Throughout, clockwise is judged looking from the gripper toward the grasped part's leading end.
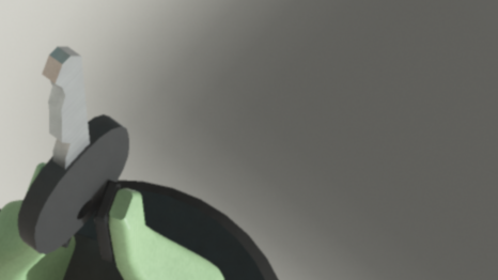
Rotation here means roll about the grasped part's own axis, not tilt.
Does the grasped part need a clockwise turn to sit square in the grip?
yes
